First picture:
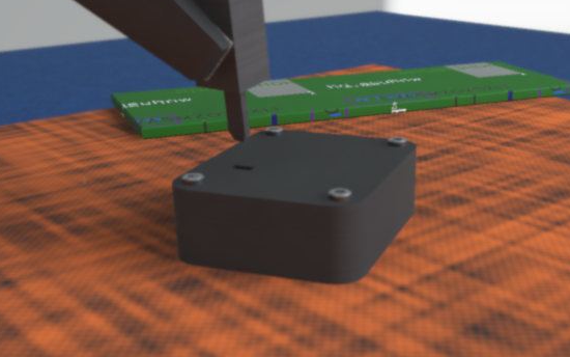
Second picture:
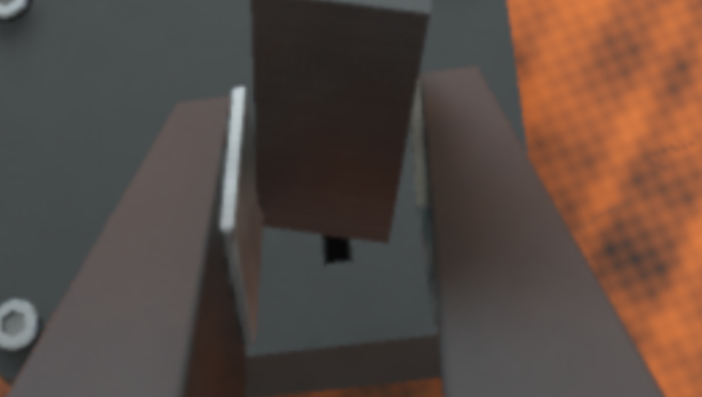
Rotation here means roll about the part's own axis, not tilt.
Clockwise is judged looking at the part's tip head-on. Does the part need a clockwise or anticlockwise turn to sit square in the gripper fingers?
clockwise

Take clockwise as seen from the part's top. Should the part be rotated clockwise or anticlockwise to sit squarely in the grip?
anticlockwise
